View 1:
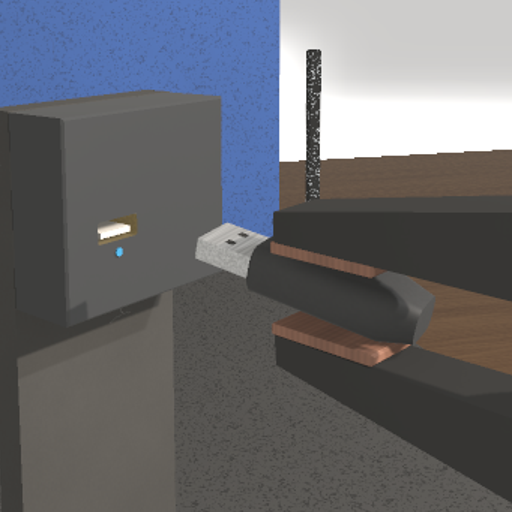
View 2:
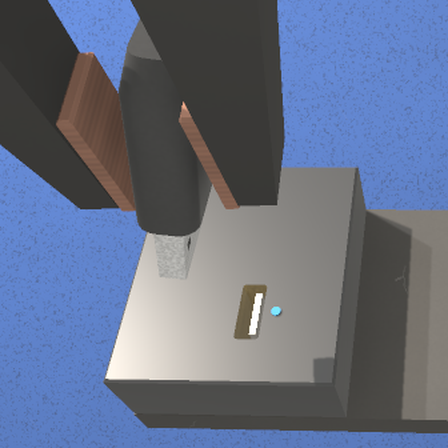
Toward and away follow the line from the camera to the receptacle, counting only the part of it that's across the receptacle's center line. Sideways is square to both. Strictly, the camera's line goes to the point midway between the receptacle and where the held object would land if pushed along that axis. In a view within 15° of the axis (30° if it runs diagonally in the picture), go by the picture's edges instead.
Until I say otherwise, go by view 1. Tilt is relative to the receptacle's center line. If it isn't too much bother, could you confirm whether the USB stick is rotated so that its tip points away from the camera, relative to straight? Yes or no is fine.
No
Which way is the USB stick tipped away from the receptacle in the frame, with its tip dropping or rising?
rising
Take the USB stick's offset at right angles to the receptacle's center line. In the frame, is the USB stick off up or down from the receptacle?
up
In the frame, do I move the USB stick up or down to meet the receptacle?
down
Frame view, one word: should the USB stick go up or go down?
down
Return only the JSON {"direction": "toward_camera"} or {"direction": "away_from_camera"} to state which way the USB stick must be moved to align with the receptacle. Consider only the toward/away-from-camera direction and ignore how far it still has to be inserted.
{"direction": "away_from_camera"}
